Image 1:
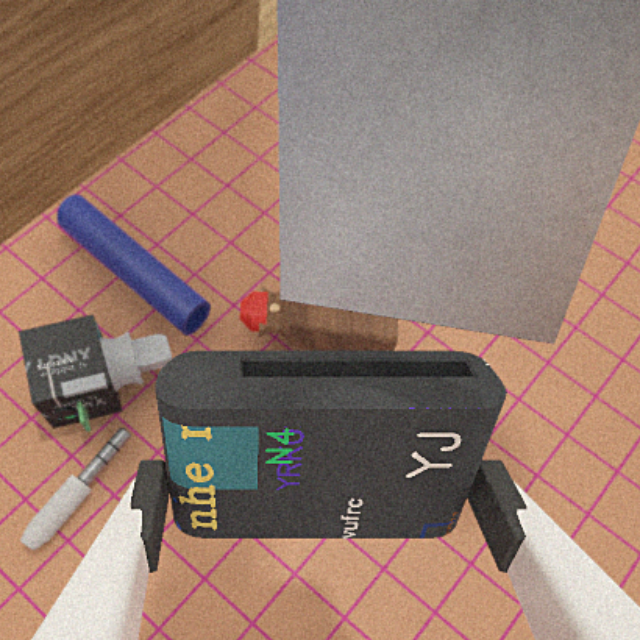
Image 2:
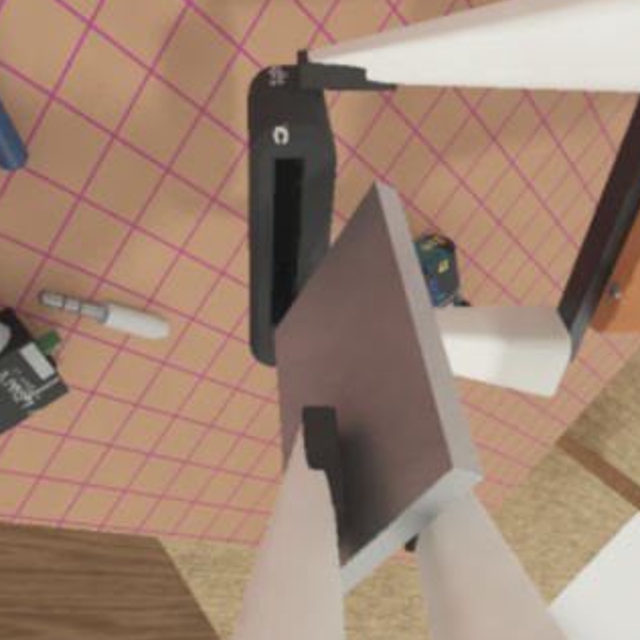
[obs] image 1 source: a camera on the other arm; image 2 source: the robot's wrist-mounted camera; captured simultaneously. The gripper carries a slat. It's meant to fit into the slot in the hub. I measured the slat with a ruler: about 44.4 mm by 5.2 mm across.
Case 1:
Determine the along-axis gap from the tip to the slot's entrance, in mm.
16
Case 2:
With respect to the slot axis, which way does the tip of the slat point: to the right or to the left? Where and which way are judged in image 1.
right
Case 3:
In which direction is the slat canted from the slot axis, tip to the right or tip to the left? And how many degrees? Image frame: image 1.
3 degrees right
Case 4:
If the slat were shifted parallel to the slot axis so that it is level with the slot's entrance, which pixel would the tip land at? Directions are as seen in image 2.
(324,230)
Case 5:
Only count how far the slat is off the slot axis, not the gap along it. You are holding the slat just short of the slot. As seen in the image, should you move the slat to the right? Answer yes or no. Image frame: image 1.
No
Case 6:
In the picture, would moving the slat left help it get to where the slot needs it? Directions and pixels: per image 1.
Yes
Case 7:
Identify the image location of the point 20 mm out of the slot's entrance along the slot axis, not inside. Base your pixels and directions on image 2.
(289,298)
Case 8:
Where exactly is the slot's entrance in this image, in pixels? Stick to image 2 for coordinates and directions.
(285,250)
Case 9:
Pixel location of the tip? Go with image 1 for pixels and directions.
(408,313)
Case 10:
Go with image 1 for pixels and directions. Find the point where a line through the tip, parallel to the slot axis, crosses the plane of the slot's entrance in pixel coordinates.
(391,392)
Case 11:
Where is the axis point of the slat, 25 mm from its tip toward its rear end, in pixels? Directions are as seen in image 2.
(342,342)
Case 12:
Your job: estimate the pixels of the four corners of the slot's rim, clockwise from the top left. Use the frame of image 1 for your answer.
(242,359), (465,359), (475,375), (242,375)
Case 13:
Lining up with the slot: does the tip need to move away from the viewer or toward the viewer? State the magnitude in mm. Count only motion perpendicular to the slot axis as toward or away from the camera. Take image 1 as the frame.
7 mm away
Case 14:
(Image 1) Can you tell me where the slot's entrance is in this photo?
(356,367)
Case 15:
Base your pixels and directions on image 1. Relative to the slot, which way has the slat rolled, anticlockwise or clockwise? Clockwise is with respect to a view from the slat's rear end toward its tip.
clockwise
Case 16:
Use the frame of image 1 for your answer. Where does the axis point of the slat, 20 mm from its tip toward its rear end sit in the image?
(430,181)
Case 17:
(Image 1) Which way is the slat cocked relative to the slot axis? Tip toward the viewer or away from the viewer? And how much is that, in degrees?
1 degree away
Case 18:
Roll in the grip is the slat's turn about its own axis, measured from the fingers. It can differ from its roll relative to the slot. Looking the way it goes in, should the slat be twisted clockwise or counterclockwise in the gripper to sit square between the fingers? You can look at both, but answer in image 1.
It should be twisted counterclockwise in the gripper.
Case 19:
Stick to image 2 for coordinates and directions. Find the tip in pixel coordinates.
(329,267)
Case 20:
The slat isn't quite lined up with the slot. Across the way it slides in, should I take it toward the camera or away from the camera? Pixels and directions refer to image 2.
away
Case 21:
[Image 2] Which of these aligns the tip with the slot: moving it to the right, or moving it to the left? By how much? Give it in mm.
10 mm left
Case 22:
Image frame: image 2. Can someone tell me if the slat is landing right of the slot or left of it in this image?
It's landing right of it.
